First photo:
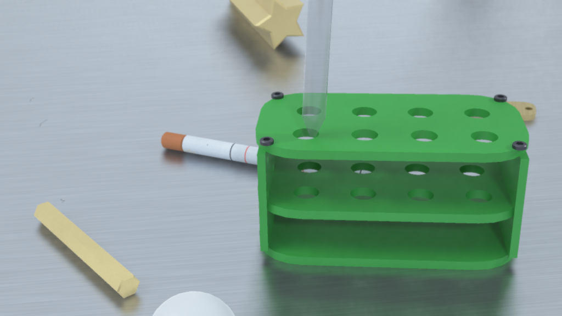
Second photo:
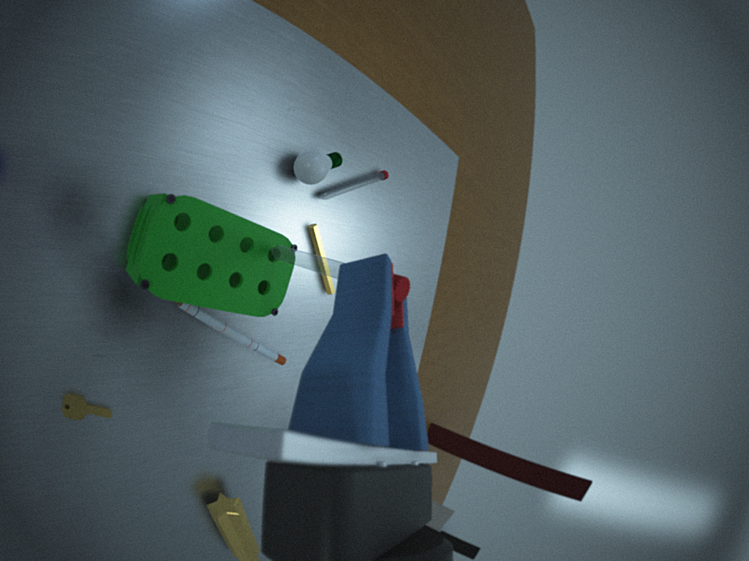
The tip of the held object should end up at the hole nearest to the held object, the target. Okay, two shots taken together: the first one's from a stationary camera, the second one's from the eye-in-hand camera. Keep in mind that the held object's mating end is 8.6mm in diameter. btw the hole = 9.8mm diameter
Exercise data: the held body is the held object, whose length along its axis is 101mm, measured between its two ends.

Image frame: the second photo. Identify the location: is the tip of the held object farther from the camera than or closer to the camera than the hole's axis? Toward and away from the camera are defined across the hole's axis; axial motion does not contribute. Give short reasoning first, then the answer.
The second photo: leading end at (272, 250), hole at (274, 254)
The first photo: leading end at (312, 135), hole at (305, 133)
Let g be the gap along the axis, d the offset away from the second photo's camera, and s the offset downward in the second photo
s ≈ -2.6 mm
In the second photo it looks -1.9 mm out along the axis: 0.59 g + 0.81 d + 0.01 s = -1.9
In the first photo it looks -0.9 mm out along the axis: 0.91 g - 0.01 d + 0.41 s = -0.9
Solving: g = 0.2 mm, d = -2.4 mm
Final answer: closer

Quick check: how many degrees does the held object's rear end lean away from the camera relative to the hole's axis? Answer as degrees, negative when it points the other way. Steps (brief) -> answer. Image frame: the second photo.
If it were straight, the held object would be seen about 35° from end-on
It's seen about 32° from end-on
Its rear end leans 35 - 32 = 3° closer to the camera, so its leading end points farther from the camera
Final answer: -3

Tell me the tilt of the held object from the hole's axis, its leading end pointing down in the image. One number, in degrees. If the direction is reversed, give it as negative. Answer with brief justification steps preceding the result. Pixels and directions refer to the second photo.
Leading end at (272, 250)
50 mm back along its center line: (322, 265)
If it were straight, that would be at (326, 263)
The difference has a component of 2.7 px down in the image
At about 1.95 px/mm, that's 2.7 / 1.95 = 1.4 mm
Its rear end leans asin(1.4 / 50) = 2° that way, so its leading end points up in the image
Final answer: -2
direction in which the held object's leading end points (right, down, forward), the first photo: [-0.04, 0.91, 0.41]
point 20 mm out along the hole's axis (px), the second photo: (293, 259)
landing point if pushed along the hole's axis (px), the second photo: (272, 250)
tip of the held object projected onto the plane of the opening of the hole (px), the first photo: (312, 136)
